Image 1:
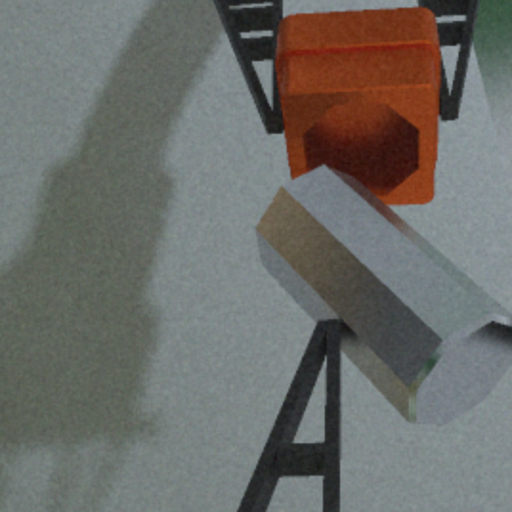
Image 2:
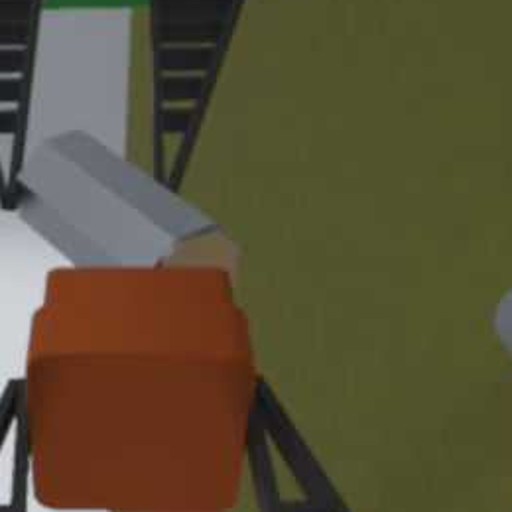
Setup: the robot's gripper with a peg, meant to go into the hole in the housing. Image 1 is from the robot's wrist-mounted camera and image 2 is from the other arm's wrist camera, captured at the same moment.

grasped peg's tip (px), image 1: (305,219)
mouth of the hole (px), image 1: (361,152)
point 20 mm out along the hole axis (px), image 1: (363,224)
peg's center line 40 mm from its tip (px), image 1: (445,353)
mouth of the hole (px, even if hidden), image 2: (135,340)
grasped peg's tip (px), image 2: (193,285)
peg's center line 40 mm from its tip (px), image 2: (73,192)
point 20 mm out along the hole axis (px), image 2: (134,272)
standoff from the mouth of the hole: 17 mm
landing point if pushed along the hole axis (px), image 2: (199,344)
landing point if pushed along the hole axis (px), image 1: (307,158)
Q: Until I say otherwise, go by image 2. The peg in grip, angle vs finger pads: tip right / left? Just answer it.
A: right
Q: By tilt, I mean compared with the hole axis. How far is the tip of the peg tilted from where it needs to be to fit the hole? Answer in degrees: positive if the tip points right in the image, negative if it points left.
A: +34°
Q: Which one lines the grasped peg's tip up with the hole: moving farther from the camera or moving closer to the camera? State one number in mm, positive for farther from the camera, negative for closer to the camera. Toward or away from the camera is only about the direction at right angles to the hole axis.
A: -2
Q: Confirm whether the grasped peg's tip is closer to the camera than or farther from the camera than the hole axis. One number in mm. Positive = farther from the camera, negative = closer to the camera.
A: 2
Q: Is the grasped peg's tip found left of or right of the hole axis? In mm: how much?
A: right, 10 mm
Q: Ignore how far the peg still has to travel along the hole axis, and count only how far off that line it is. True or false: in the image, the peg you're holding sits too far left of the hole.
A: False
